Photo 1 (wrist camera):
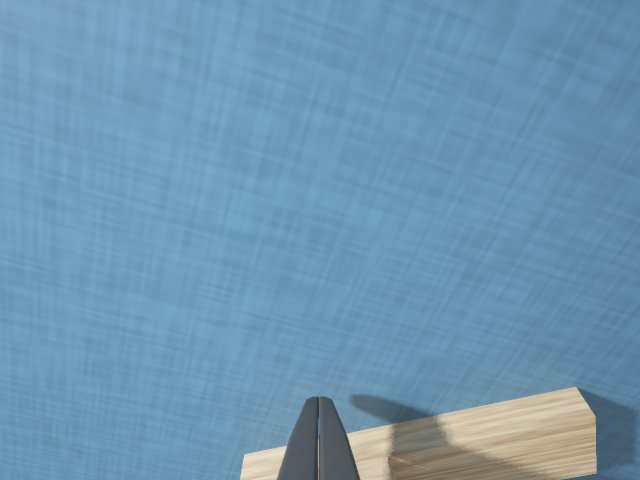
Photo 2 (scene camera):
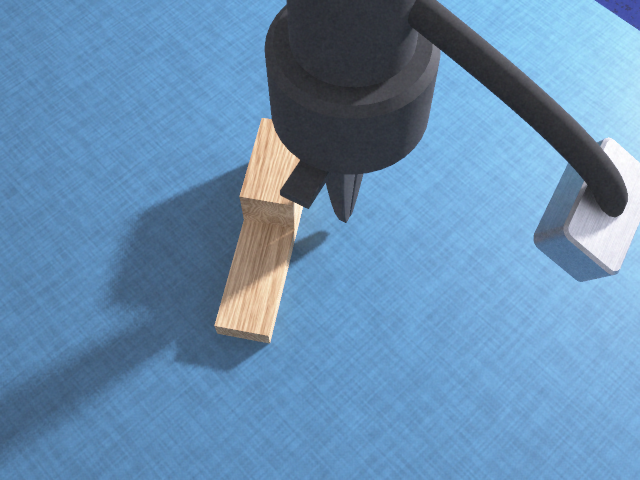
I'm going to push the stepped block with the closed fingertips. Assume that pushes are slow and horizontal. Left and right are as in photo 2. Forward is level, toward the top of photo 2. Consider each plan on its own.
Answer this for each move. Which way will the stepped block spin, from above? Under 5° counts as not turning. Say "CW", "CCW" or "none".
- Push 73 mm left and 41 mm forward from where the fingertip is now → CCW
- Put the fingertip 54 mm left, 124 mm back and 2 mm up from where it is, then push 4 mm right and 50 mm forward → none
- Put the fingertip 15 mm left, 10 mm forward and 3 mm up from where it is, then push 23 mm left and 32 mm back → CW
